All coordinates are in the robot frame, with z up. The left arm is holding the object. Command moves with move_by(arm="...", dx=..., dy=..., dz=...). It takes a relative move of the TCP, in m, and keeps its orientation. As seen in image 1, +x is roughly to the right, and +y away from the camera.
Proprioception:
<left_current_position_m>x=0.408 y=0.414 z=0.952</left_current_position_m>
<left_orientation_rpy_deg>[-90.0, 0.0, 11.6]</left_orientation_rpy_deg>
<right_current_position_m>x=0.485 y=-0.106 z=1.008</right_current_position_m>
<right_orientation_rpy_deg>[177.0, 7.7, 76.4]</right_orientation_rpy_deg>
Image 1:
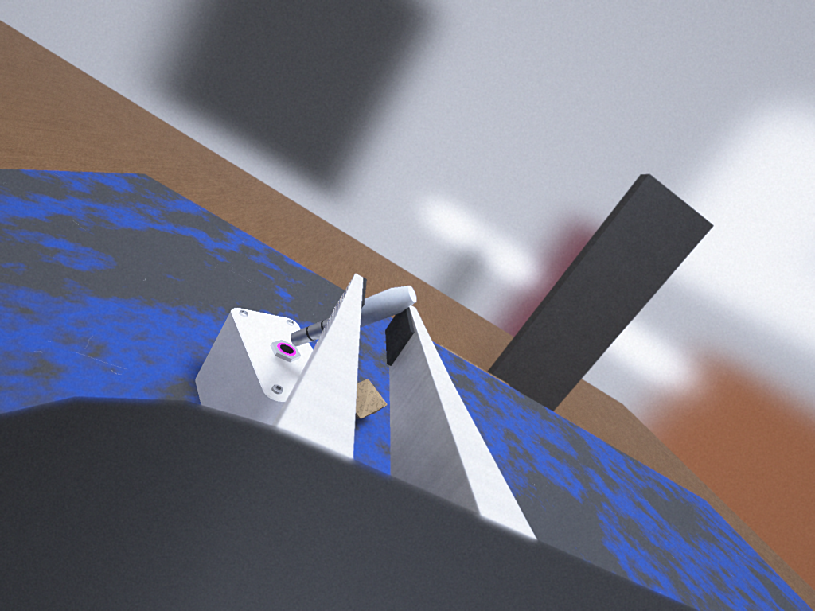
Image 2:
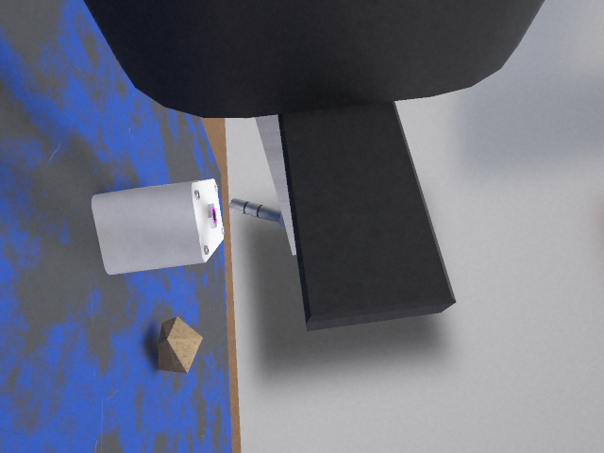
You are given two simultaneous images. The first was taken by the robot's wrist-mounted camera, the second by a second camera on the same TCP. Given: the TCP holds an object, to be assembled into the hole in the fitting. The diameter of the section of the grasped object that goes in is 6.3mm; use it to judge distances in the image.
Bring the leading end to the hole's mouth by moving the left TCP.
move_by(arm="left", dx=-0.002, dy=0.010, dz=-0.011)

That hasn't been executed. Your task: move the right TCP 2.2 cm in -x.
move_by(arm="right", dx=-0.022, dy=0.000, dz=0.000)
